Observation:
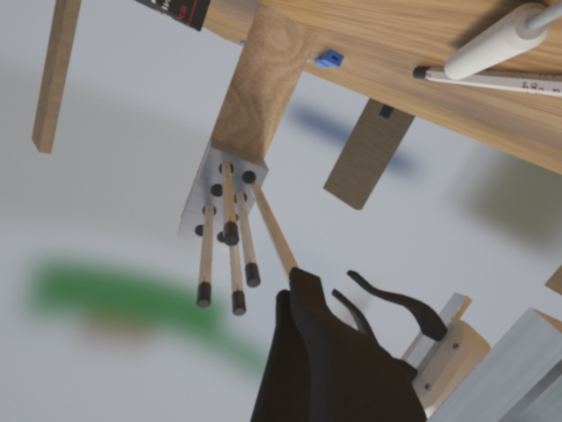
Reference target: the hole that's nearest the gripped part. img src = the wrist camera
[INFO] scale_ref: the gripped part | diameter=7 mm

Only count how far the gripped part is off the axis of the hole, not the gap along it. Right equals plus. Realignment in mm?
-1.4 mm
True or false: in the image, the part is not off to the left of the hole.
True
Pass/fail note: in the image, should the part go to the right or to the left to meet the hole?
To the left
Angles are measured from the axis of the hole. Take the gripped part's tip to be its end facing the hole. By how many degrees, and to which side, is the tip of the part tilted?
3.0° to the left
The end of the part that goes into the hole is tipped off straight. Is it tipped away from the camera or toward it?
toward
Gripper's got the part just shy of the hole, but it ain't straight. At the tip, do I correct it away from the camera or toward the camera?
Away
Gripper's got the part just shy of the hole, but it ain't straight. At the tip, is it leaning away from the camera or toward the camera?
Toward
